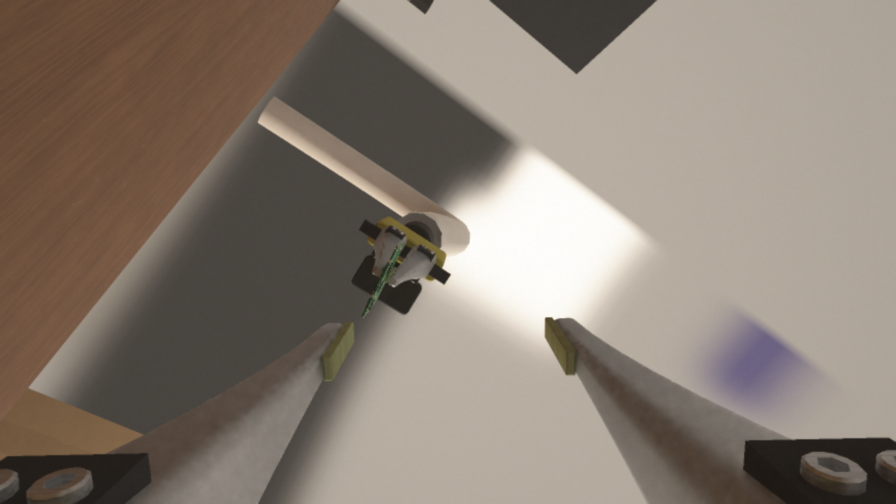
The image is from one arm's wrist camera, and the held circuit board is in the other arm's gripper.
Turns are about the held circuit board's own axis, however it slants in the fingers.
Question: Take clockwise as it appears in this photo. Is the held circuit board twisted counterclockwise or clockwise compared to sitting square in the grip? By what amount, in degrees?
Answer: counterclockwise, 6°
